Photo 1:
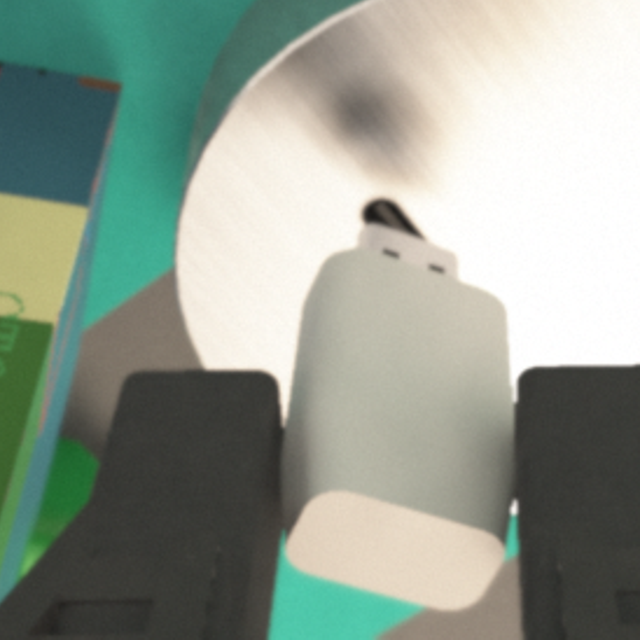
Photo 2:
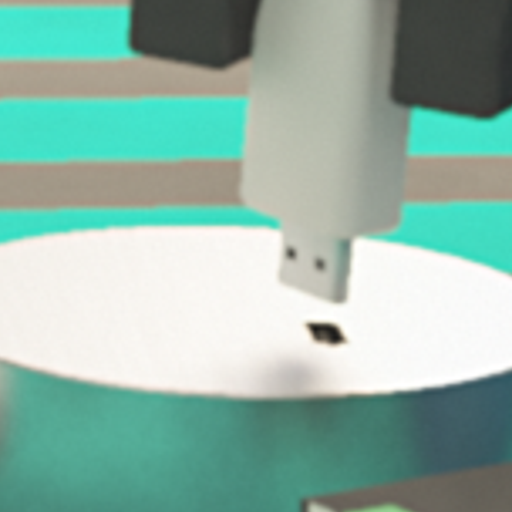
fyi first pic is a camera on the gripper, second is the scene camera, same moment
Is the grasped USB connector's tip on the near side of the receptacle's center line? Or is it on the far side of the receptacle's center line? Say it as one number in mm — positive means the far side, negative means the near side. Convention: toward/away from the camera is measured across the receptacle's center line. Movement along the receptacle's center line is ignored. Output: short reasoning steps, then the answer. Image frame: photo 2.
Photo 2: tip at [312, 294], receptacle at [326, 333]
Photo 1: tip at [408, 247], receptacle at [401, 238]
Let g be the gap along the axis, d the offset away from photo 2's camera, and s the offset to the right in photo 2
s ≈ -1.3 mm
In photo 2 it looks 3.3 mm out along the axis: 0.97 g + 0.26 d = 3.3
In photo 1 it looks 0.7 mm out along the axis: 0.62 g + 0.72 d + 0.3 s = 0.7
Solving: g = 3.9 mm, d = -1.8 mm
Answer: -1.8
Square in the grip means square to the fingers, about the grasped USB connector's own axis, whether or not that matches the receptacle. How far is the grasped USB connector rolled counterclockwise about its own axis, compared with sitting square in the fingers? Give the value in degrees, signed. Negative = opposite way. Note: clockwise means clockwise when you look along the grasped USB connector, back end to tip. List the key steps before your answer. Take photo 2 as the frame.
Across its tip, its midline runs from [302, 295] to [323, 292]
Square in the fingers, that would run from [307, 297] to [318, 290]
So it's rolled about 24° clockwise
Answer: -24
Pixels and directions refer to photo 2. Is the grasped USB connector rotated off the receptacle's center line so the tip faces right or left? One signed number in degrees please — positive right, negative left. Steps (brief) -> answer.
Tip at [312, 294]
20 mm back along its center line: [333, 68]
If it were straight, that would be at [323, 66]
The difference has a component of 10.3 px right
At about 11.76 px/mm, that's 10.3 / 11.76 = 0.9 mm
Its back end leans asin(0.9 / 20) = 3° that way, so its tip points left
Answer: -3
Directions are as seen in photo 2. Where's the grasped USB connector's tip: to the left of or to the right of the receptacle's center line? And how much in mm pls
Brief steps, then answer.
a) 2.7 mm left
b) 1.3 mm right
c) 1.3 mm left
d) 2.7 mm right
Tip at [312, 294], receptacle at [326, 333]
Gap along the axis ≈ 3.9 mm
Pushed straight in, it lands at [310, 338]
Its miss has a component of 15.3 px left
Scale that way ≈ 11.55 px/mm
Offset = 15.3 / 11.55 = 1.3 mm
Answer: c
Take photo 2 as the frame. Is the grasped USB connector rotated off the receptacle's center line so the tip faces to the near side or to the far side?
far side
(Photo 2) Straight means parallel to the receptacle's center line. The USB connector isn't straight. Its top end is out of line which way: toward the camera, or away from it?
toward
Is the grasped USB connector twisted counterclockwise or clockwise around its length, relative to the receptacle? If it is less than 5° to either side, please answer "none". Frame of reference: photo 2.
counterclockwise
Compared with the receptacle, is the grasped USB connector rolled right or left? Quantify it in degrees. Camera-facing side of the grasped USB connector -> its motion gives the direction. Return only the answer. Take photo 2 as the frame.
35° right
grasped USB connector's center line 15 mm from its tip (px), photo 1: [402, 387]
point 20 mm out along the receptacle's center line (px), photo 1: [408, 425]
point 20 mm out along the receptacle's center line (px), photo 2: [337, 107]
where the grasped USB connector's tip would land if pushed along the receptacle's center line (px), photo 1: [407, 215]
